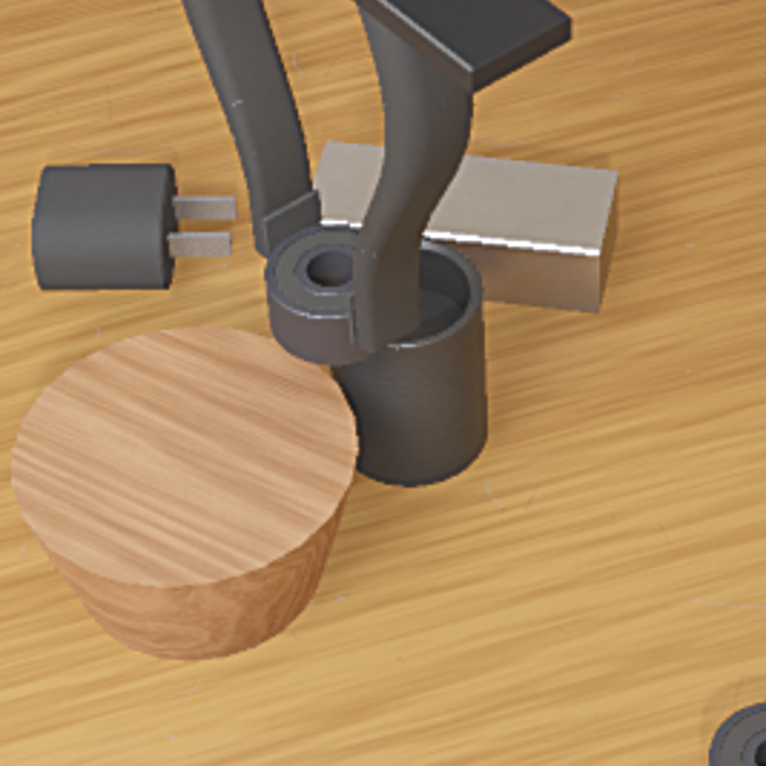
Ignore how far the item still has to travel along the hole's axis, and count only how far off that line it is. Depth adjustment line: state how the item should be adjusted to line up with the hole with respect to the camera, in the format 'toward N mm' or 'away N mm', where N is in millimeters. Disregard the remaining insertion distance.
away 9.5 mm
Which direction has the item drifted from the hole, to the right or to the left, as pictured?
It has drifted to the left.
